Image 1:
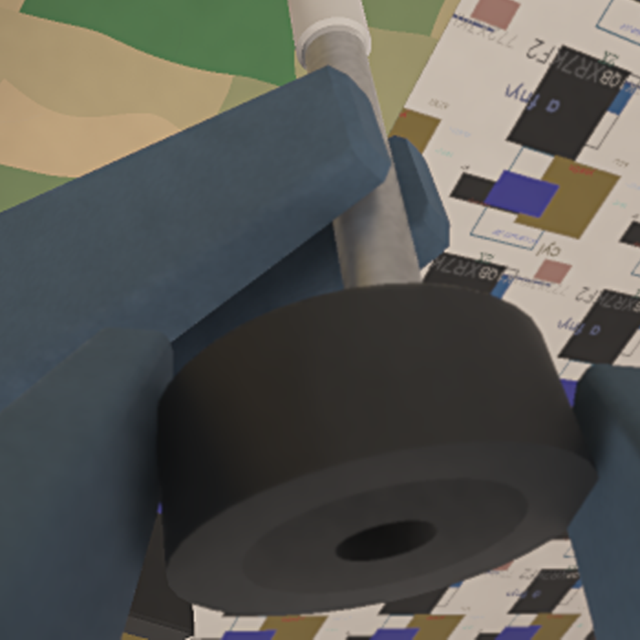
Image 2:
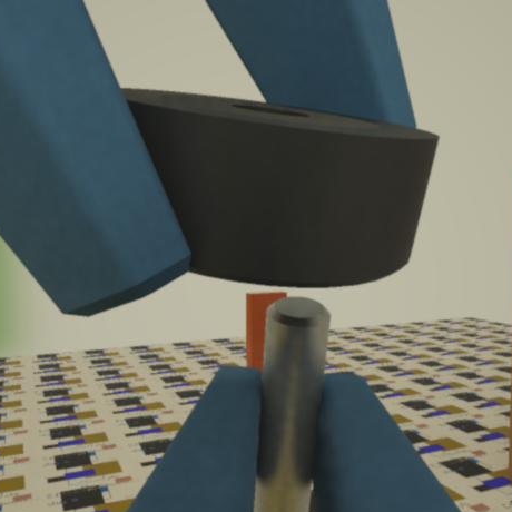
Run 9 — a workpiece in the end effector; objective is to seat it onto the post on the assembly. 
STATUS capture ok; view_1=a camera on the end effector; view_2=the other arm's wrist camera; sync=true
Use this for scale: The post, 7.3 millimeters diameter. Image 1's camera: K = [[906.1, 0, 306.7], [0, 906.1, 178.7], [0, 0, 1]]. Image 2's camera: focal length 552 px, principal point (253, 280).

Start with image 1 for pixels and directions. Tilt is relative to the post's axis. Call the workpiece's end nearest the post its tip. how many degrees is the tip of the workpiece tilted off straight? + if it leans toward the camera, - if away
+3°
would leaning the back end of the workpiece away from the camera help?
no
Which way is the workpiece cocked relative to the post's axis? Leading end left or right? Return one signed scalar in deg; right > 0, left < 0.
-4
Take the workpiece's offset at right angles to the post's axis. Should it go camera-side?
No.
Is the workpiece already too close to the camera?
Yes
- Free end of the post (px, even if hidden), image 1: (389, 315)
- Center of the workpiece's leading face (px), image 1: (351, 390)
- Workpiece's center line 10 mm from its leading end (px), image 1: (379, 511)
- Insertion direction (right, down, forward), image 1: [-0.11, -0.73, 0.68]
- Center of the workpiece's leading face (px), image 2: (254, 232)
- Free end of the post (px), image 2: (299, 306)
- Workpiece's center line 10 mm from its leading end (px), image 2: (267, 134)
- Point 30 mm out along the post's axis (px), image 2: (325, 13)
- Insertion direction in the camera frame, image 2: [-0.05, 0.93, 0.38]
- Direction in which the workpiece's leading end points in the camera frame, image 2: [-0.13, 0.93, 0.35]
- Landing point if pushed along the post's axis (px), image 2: (250, 311)
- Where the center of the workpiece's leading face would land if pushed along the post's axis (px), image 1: (336, 299)
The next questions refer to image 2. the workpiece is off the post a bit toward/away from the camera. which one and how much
toward, 2 mm
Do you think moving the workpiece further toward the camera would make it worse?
Yes
